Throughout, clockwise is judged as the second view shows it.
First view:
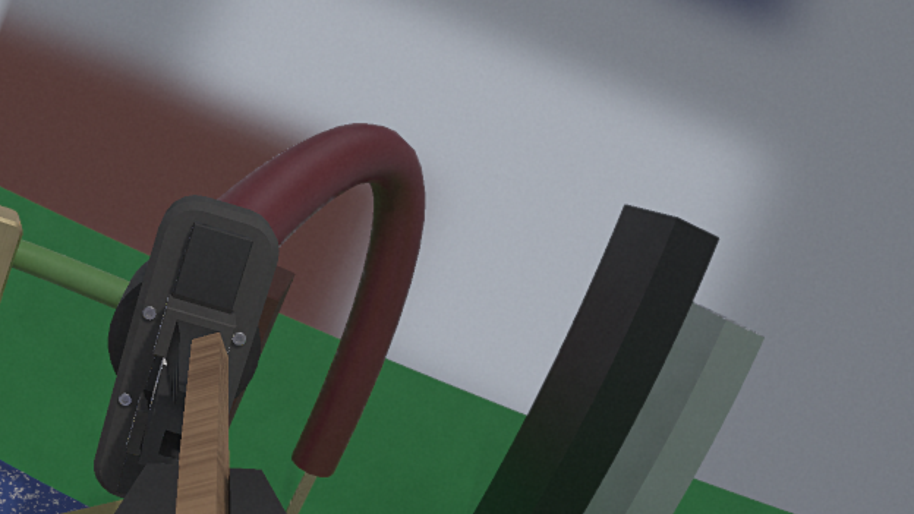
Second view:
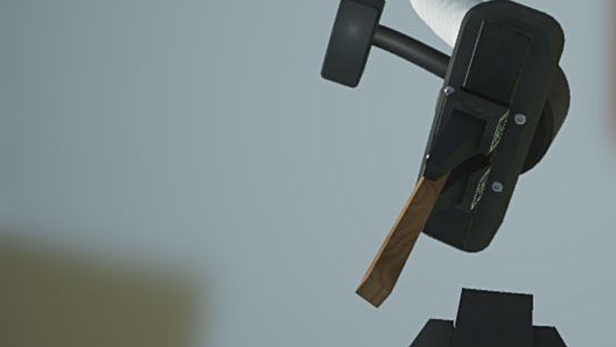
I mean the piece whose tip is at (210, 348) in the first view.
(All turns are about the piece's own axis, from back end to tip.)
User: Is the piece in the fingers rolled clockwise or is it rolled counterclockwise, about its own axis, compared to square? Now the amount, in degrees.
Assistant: 21° clockwise
